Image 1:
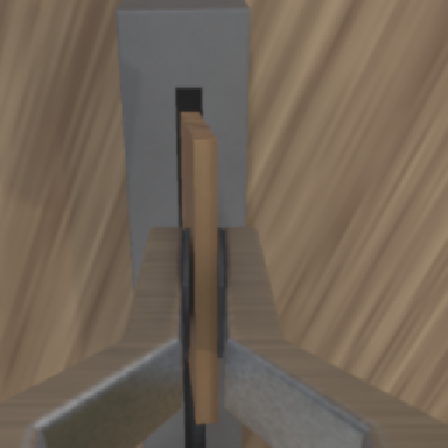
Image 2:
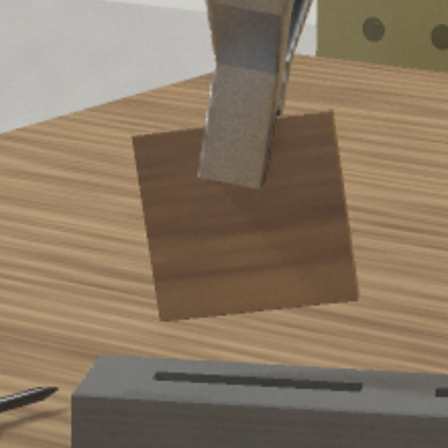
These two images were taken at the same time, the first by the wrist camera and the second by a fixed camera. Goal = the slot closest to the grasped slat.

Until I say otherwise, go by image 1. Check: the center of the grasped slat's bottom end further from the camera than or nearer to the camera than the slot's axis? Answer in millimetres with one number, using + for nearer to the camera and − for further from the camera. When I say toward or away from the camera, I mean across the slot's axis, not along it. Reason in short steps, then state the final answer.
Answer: Image 1: leading end at (190, 223), slot at (190, 192)
Image 2: leading end at (259, 309), slot at (257, 381)
Let g be the gap along the axis, d the offset away from image 1's camera, and s the offset to the right in image 1
s ≈ -0.1 mm
In image 1 it looks 6.4 mm out along the axis: 0.36 g + 0.93 d = 6.4
In image 2 it looks 16.1 mm out along the axis: 0.94 g - 0.05 d + 0.33 s = 16.1
Solving: g = 17.2 mm, d = 0.2 mm
Answer: -0.2
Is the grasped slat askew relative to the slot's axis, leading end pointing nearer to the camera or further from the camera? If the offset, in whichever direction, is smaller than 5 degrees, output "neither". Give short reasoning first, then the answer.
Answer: Leading end at (190, 223)
30 mm back along its center line: (200, 265)
If it were straight, that would be at (192, 293)
The difference has a component of 25.9 px nearer to the camera
At about 5.15 px/mm, that's 25.9 / 5.15 = 5.0 mm
Its back end leans asin(5.0 / 30) = 10° that way, so its leading end points further from the camera
Answer: Further
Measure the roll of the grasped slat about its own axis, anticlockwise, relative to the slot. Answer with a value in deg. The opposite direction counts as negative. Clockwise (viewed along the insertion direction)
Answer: -1
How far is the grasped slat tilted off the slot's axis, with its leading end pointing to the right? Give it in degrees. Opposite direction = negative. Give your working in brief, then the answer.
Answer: Leading end at (190, 223)
30 mm back along its center line: (200, 265)
If it were straight, that would be at (192, 293)
The difference has a component of 8.9 px to the right
At about 5.83 px/mm, that's 8.9 / 5.83 = 1.5 mm
Its back end leans asin(1.5 / 30) = 3° that way, so its leading end points to the left
Answer: -3
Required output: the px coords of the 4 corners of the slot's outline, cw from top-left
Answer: (174, 87), (202, 87), (204, 284), (180, 285)
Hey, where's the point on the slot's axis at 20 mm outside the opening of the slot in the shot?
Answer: (191, 228)
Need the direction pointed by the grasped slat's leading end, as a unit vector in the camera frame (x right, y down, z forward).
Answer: [-0.07, -0.32, 0.95]
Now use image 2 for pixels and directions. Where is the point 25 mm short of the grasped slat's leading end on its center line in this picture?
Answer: (243, 202)
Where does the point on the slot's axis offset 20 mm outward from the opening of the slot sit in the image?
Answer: (258, 297)
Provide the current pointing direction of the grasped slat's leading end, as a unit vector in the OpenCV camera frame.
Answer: [0.14, 0.98, 0.10]
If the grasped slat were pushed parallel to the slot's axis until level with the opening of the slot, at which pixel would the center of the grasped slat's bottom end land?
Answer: (258, 381)
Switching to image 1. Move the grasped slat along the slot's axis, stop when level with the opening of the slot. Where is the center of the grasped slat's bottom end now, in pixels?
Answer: (190, 194)
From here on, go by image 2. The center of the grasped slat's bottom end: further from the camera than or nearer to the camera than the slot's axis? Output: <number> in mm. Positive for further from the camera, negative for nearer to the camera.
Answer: -0.1
